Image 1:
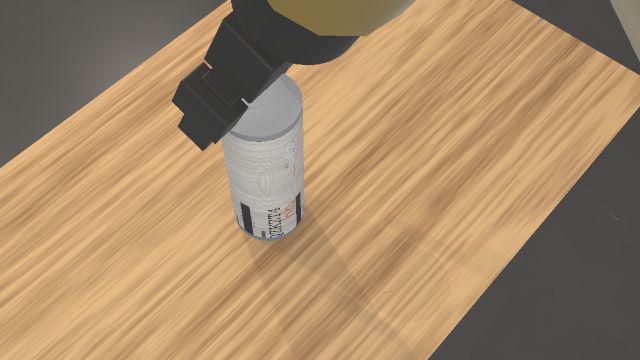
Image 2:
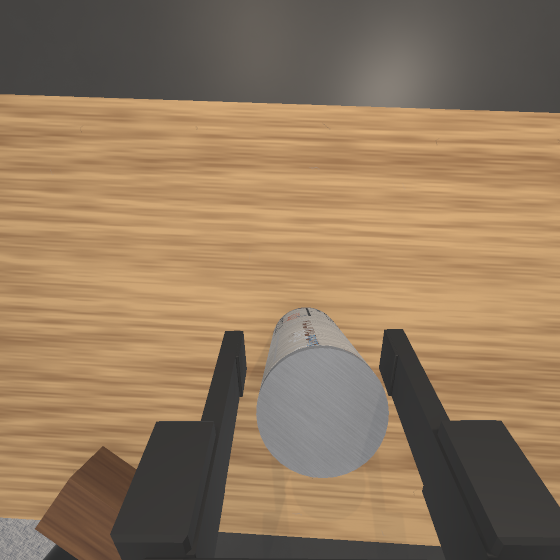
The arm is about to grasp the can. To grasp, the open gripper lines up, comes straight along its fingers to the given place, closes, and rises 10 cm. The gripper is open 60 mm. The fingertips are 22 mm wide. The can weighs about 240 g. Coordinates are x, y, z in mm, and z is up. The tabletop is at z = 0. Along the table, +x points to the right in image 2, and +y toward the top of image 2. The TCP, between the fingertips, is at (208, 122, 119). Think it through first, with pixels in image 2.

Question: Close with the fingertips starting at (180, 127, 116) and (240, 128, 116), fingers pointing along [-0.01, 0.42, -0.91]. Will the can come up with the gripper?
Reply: Open fingertips: (251, 337) and (384, 336)
Their height above the table: 116 mm
Way in: clear.
The fingers overlap it by 25 mm from their tips.
Width at the pads: 48 mm
Once gripped, the pads press on it about 15° from head-on.
Weight: about 240 g
Center of mass: (311, 365)
The pads can hold that.
Answer: Yes
